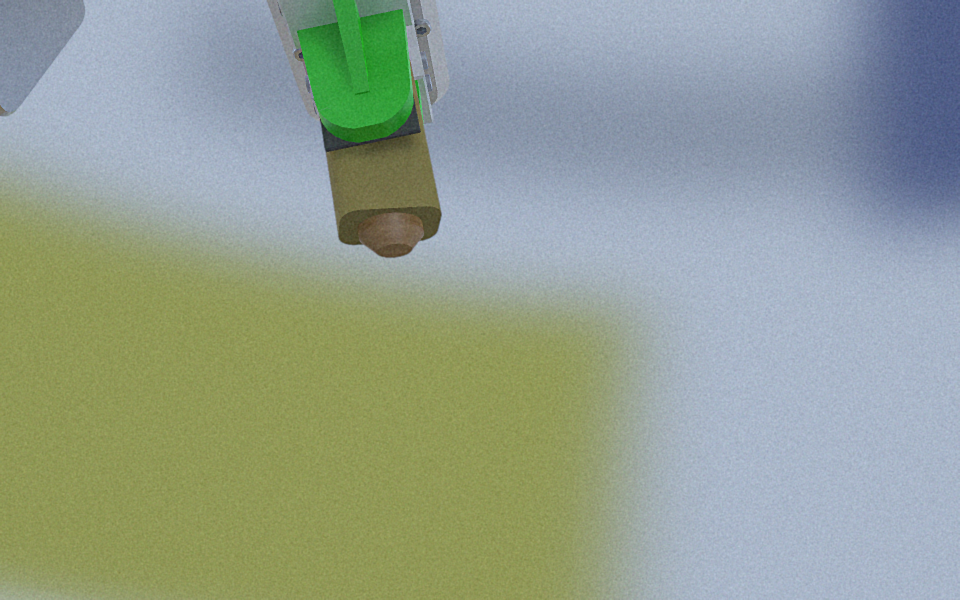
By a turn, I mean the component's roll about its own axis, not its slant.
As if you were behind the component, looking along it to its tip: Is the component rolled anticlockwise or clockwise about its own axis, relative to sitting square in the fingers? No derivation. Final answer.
anticlockwise
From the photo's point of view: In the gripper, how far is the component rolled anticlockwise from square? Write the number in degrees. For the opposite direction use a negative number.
-15
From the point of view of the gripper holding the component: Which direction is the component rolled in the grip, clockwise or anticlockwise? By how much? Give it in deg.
15° anticlockwise
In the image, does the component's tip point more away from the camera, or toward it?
toward
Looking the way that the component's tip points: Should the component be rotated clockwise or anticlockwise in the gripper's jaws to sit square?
clockwise
